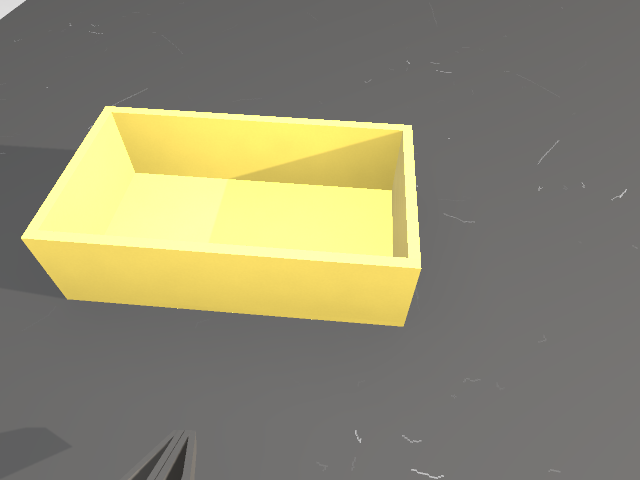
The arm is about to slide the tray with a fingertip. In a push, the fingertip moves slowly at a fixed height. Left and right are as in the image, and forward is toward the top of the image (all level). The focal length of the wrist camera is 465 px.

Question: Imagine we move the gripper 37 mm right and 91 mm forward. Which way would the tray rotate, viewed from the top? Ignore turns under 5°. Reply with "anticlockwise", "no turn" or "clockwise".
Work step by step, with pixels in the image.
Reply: The push goes from (185, 440) to (317, 207).
In the image, it goes mostly up.
The center of mass is at (246, 217). Projected to the push's height, it's at (244, 204).
The push's line passes right of the center of mass.
Pushing up, right of the center of mass, turns it counterclockwise.
Answer: anticlockwise

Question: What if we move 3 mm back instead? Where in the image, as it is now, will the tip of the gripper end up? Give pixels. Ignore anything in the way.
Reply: (181, 451)

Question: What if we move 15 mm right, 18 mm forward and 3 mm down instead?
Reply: (245, 383)
